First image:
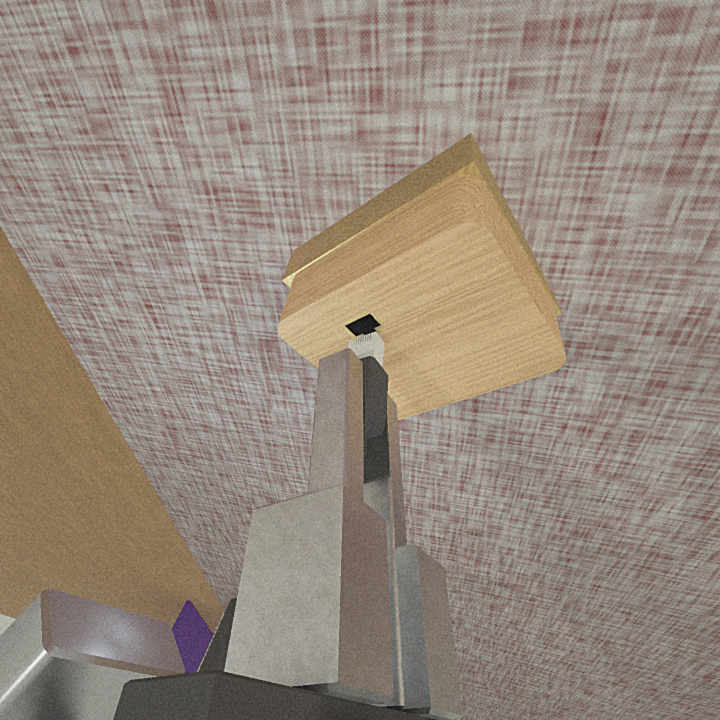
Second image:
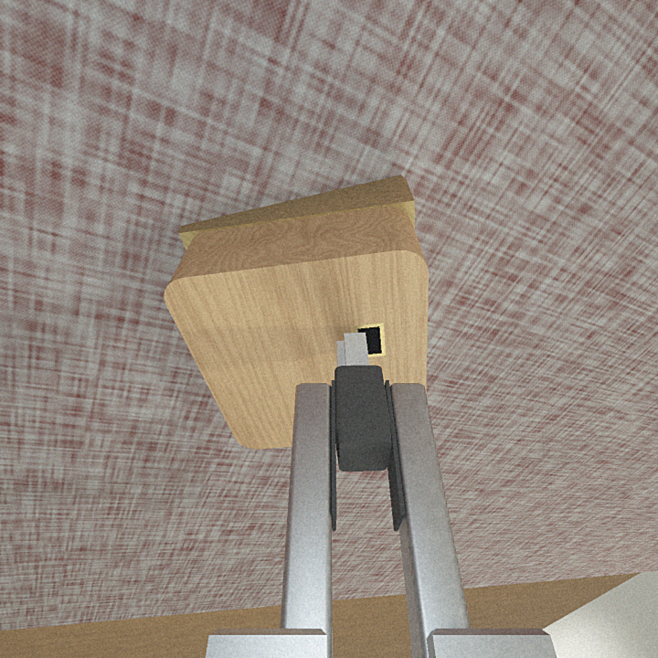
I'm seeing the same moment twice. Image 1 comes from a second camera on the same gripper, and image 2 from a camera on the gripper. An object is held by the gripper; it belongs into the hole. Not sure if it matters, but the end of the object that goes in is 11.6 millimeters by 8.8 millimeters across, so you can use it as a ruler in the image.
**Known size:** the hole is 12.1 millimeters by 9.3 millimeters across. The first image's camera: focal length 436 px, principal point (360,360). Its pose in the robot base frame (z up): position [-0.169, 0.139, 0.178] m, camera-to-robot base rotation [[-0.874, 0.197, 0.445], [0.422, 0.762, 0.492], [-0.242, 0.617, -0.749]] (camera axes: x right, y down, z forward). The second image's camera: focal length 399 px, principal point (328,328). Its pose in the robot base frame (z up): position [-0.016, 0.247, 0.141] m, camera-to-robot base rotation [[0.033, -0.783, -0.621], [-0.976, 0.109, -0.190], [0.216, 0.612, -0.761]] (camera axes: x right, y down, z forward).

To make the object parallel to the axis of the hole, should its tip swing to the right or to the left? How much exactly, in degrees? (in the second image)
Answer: 0.9° right
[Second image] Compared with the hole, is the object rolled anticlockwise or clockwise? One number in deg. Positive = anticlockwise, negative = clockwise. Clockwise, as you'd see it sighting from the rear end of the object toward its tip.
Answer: -8.3
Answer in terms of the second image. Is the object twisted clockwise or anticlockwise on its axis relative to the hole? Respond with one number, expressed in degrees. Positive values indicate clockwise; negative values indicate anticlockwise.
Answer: 8.3
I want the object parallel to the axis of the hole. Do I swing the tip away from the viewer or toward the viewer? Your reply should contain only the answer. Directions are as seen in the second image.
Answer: away
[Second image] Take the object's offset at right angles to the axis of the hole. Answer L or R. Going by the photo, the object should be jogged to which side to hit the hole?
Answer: R
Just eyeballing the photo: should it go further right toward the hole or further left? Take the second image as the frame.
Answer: It should go further right.
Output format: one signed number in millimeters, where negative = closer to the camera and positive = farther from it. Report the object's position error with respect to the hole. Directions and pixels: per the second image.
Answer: -1.6
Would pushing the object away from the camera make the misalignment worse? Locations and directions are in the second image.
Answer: No
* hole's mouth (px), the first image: (362,325)
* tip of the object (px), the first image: (366,341)
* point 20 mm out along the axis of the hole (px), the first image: (356,366)
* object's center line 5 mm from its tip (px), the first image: (365,350)
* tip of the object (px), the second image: (353,345)
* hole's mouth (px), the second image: (370,341)
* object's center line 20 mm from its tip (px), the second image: (358,395)
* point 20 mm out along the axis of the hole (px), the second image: (375,387)
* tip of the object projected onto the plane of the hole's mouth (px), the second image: (353,339)
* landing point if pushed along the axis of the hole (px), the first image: (367,335)
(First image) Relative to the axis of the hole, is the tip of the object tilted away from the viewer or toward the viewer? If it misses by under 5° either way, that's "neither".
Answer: neither
